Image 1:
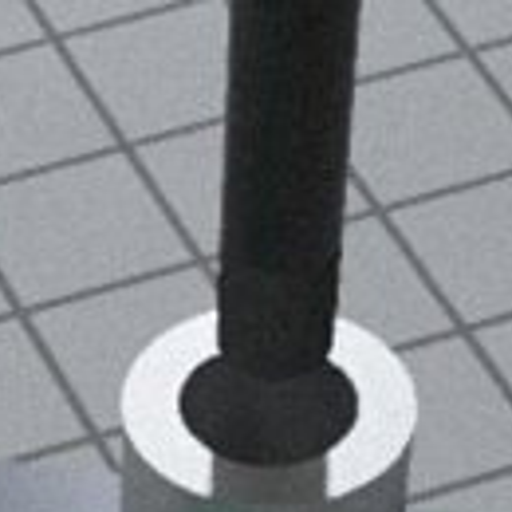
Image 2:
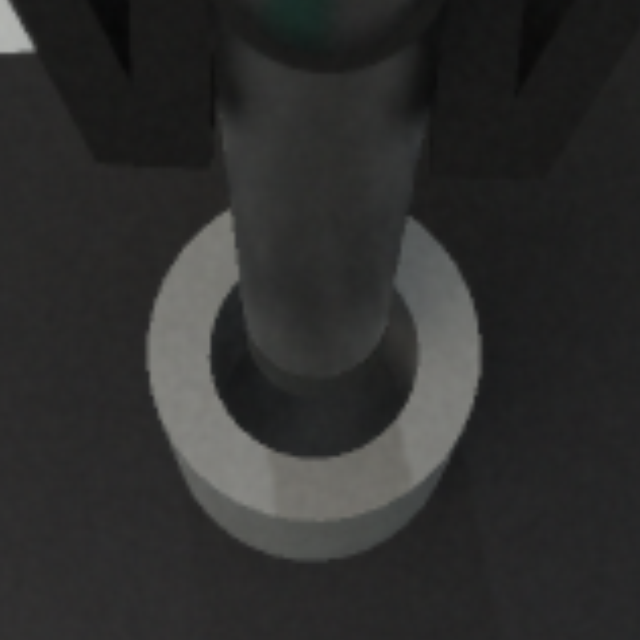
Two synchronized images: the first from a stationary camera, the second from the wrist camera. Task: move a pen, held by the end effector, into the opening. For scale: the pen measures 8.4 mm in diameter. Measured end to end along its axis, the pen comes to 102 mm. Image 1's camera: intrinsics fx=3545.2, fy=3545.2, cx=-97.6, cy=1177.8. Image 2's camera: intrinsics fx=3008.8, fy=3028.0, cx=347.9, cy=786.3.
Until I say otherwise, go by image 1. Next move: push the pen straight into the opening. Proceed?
Yes. It's lined up and straight, so push it straight in.
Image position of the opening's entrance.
x=268, y=403
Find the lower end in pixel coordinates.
x=274, y=350
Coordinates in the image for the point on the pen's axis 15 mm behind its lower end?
x=284, y=177
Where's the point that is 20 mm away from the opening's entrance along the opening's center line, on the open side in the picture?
x=282, y=174
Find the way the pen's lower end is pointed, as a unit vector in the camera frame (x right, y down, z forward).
[0.04, 0.58, 0.81]
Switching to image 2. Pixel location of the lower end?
x=315, y=330
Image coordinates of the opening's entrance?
x=314, y=353
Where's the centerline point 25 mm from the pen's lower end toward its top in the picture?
x=317, y=260
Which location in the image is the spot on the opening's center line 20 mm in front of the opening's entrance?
x=315, y=303
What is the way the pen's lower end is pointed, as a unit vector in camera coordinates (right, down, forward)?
[-0.02, 0.00, 1.00]
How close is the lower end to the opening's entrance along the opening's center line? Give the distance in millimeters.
4 mm
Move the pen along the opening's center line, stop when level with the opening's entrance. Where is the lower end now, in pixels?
x=315, y=340
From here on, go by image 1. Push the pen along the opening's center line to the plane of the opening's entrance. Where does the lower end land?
x=271, y=396
